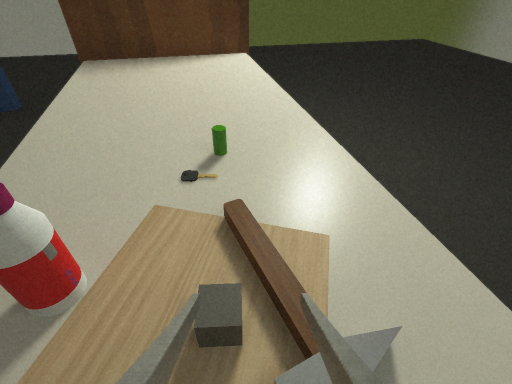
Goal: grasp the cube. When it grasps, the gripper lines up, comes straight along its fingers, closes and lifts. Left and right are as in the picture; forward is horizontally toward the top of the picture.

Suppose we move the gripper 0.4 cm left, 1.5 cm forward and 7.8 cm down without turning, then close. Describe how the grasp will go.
A finger hits the cube on the way in.
